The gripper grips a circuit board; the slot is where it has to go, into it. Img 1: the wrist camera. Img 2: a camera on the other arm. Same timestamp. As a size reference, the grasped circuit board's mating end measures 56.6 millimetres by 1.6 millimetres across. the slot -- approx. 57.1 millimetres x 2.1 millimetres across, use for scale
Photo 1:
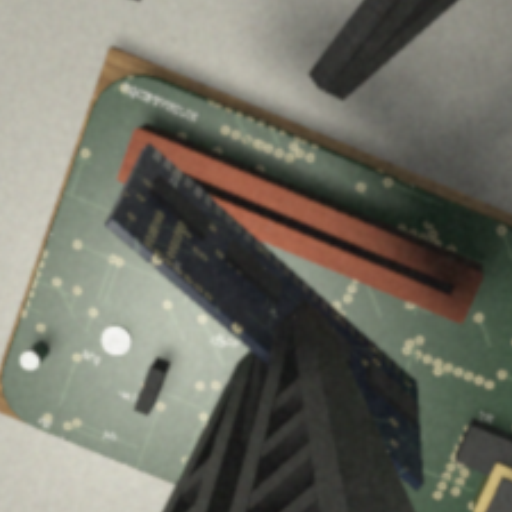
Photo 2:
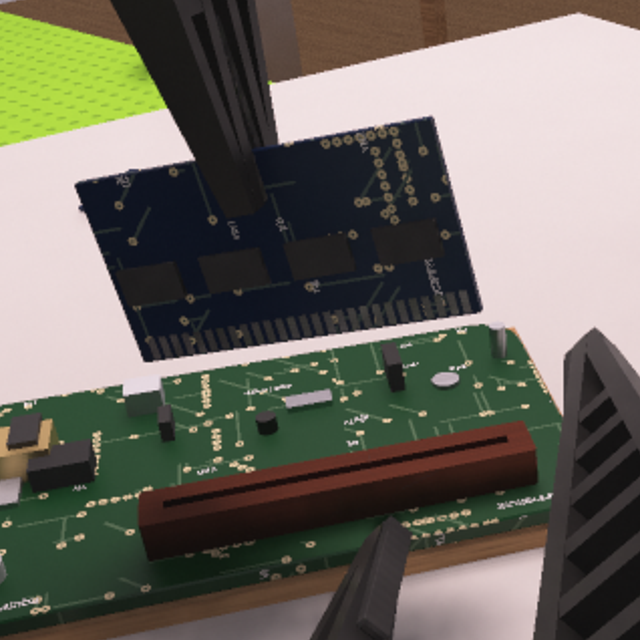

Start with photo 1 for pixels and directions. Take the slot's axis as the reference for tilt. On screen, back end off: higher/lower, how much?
Lower, 10°

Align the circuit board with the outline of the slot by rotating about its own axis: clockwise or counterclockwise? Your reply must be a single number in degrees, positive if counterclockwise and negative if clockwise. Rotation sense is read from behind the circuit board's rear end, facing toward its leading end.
+23

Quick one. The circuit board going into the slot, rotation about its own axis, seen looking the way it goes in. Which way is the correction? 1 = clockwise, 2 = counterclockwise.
2

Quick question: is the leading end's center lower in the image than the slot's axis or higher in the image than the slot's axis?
lower

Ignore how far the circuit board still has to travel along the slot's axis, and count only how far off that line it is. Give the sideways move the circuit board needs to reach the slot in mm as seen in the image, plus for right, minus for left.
-0.8 mm

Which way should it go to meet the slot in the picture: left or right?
Left

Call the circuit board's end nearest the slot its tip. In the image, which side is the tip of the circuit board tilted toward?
Left

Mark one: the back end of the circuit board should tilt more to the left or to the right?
left
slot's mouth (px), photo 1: [300, 227]
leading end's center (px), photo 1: [285, 269]
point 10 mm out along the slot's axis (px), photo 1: [293, 240]
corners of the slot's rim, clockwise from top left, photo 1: [150, 157], [453, 284], [448, 295], [146, 169]
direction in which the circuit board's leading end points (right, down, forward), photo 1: [0.00, -0.43, 0.90]
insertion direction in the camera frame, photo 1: [0.07, -0.27, 0.96]
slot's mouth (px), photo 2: [340, 470]
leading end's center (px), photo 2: [309, 337]
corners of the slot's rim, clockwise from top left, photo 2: [165, 500], [504, 435], [507, 442], [165, 507]
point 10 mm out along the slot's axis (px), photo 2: [331, 419]
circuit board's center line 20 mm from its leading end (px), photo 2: [269, 215]
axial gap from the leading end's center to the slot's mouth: 24.9 mm
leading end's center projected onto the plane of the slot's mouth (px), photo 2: [332, 469]
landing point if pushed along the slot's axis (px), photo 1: [305, 234]

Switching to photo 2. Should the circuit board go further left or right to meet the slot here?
right
